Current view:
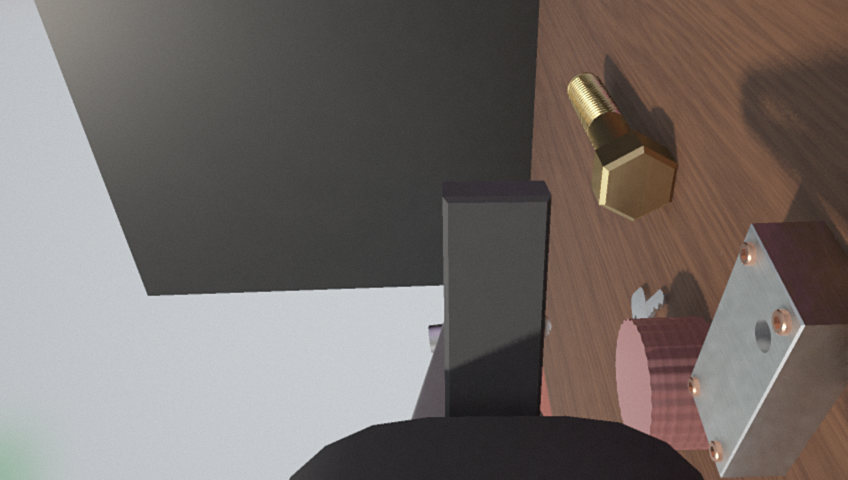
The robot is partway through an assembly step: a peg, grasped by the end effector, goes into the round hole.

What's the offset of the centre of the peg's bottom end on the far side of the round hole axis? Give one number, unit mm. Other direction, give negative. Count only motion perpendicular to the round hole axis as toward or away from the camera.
-7.3

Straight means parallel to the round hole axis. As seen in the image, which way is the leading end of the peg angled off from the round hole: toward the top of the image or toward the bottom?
top

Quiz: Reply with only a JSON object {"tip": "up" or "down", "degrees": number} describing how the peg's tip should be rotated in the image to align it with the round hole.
{"tip": "down", "degrees": 5}
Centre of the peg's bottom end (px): (550, 324)
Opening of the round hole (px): (762, 335)
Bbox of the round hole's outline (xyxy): [754, 318, 771, 352]
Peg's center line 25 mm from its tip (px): (448, 336)
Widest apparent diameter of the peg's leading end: 13 px
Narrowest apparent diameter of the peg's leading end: 1 px
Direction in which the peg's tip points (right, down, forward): [0.99, -0.13, -0.05]
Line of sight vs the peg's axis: 84°
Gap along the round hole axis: 53.7 mm
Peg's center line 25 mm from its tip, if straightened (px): (447, 328)
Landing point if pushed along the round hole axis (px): (774, 316)
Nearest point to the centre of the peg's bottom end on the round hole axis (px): (547, 342)
